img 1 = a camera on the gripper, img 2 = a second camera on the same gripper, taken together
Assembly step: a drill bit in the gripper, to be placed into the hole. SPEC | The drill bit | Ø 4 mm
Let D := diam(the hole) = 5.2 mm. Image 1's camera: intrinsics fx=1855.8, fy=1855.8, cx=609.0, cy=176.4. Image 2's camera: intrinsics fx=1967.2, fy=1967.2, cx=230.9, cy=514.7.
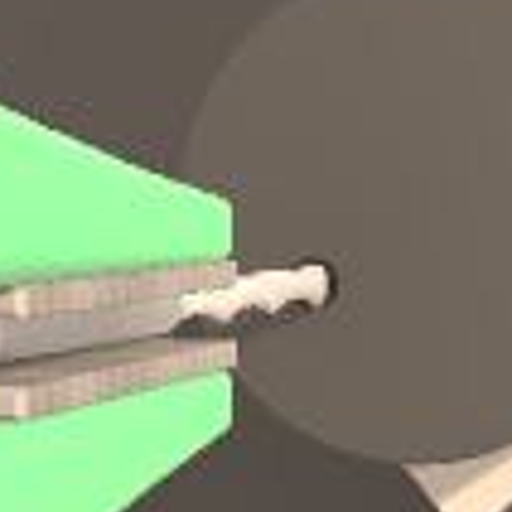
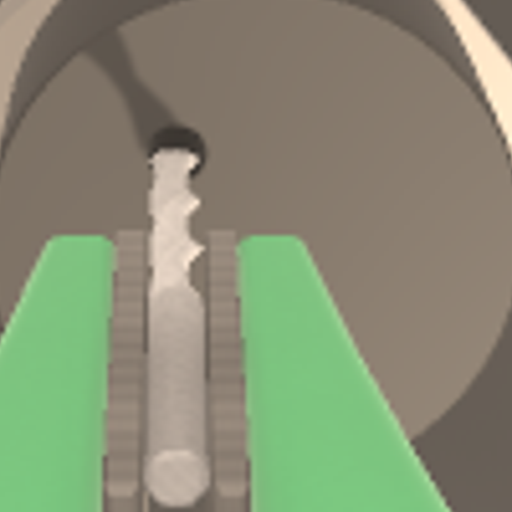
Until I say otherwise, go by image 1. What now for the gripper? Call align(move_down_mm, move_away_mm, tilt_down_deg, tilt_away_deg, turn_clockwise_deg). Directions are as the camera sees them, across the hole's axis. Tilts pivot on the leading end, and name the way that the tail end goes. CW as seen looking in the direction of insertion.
align(-0.2, 0.5, 0, 0, 0)
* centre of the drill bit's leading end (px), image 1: (317, 285)
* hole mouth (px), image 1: (313, 284)
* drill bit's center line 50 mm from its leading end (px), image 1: (36, 325)
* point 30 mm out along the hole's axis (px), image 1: (166, 304)
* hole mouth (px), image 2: (176, 153)
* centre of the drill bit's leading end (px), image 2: (175, 159)
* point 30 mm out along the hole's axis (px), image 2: (177, 291)
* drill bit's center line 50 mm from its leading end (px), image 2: (176, 422)
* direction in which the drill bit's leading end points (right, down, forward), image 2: [-0.03, -0.50, 0.87]
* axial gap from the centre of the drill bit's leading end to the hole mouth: 0 mm
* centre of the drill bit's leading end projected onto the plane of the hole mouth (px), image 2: (175, 159)
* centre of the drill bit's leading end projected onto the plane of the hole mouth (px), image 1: (318, 285)
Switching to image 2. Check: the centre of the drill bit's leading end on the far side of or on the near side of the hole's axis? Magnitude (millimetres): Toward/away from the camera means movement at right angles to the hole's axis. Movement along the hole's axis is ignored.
0 mm
